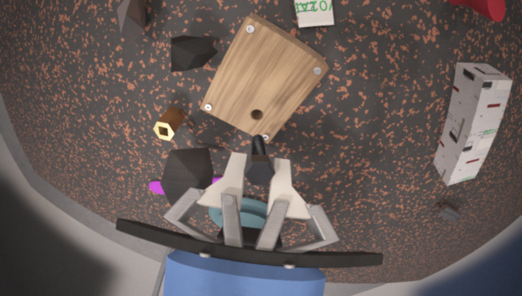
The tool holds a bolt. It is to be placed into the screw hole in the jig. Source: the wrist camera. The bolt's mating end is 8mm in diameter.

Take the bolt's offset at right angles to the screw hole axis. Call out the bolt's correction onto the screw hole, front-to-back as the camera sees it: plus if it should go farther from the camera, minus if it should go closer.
-4.1 mm
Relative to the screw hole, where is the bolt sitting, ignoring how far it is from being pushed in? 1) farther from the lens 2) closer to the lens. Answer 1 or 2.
1
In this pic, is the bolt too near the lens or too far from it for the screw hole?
Too far
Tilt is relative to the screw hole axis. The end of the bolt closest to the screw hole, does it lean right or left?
It leans left.
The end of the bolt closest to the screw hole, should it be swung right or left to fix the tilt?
It should be swung right.
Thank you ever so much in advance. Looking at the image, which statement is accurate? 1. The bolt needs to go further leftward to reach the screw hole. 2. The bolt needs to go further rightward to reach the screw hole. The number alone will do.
1
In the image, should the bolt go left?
Yes
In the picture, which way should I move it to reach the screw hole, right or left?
left
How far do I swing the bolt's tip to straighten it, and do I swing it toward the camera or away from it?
16°, toward the camera
